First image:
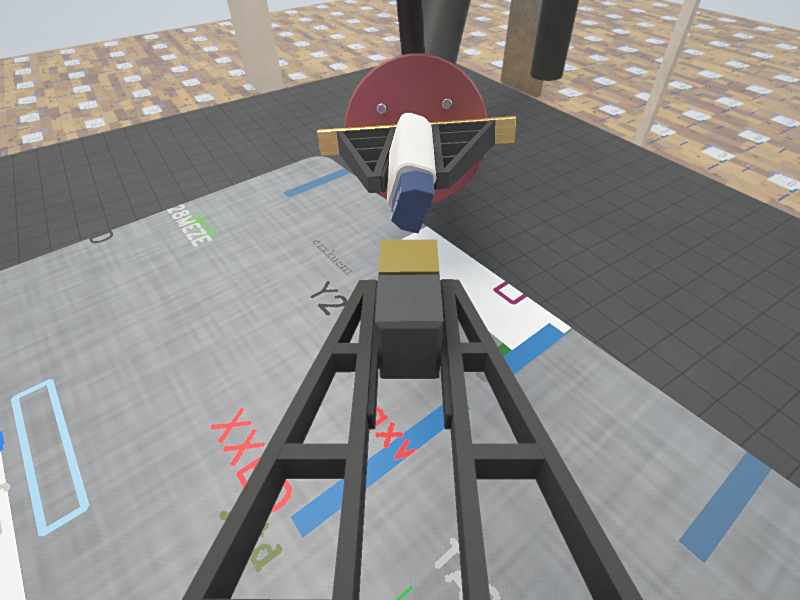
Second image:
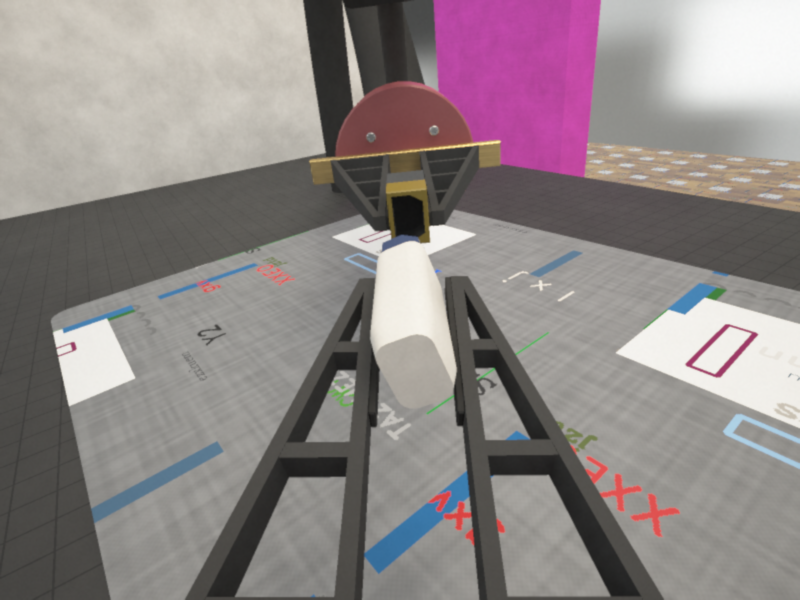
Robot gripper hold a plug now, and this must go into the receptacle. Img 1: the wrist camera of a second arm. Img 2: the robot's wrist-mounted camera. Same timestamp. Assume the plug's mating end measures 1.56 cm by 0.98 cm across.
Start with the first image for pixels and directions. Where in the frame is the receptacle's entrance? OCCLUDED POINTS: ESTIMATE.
(408, 268)

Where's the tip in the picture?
(411, 211)

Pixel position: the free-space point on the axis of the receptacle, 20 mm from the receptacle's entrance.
(408, 223)

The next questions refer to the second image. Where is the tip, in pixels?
(409, 259)

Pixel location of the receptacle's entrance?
(408, 218)

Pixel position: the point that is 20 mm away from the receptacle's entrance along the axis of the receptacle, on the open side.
(410, 239)

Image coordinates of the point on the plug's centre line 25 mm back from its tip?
(411, 301)

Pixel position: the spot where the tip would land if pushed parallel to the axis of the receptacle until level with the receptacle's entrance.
(407, 225)

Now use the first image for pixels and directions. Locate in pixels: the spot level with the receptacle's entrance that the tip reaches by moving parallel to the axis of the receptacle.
(412, 275)

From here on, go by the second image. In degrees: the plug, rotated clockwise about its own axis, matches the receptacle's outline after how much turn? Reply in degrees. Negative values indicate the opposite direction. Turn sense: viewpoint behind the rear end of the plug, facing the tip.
17

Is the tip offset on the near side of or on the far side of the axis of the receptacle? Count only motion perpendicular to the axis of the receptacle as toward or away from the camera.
Far side

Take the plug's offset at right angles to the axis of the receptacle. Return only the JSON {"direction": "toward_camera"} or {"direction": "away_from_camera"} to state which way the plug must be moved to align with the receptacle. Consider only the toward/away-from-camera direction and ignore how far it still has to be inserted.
{"direction": "toward_camera"}

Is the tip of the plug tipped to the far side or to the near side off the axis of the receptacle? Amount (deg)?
0°

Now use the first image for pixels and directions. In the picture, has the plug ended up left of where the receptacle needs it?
No

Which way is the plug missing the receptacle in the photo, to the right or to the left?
It's missing it to the right.
